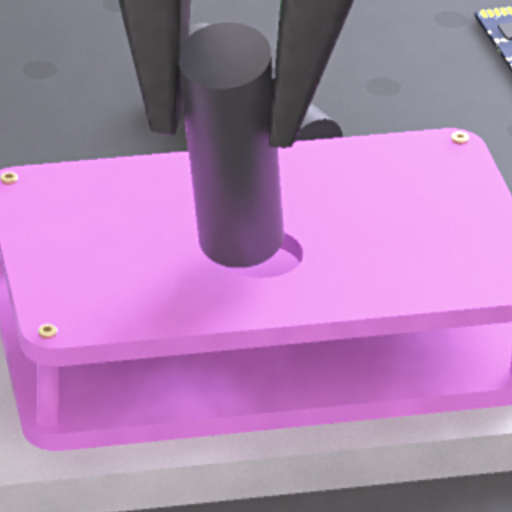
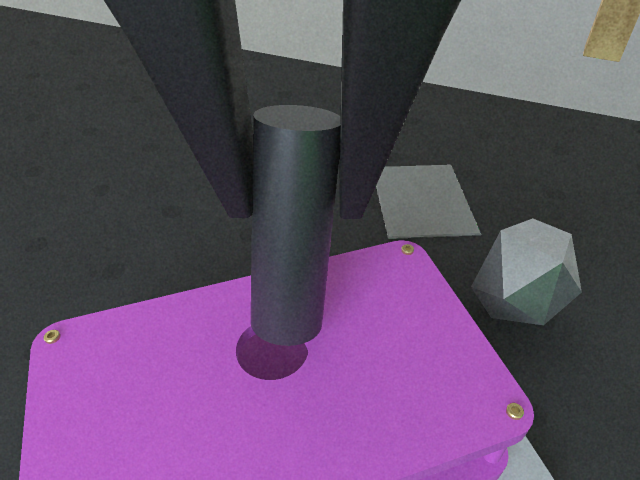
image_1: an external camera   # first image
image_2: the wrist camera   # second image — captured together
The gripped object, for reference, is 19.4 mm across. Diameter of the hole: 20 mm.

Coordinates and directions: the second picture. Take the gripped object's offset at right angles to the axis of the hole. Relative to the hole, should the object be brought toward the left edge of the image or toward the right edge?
It should be brought toward the left edge.
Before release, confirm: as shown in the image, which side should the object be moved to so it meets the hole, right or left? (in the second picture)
Left
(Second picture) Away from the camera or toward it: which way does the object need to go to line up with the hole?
toward
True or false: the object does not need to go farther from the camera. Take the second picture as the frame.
True
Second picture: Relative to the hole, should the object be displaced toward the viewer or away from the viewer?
Toward the viewer
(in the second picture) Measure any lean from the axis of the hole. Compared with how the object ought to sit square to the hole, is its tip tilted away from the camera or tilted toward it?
Toward it
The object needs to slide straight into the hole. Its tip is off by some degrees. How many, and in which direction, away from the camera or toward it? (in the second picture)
13.4 degrees, toward the camera.
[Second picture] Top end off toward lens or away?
away
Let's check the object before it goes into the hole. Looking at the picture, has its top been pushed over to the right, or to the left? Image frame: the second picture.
Right
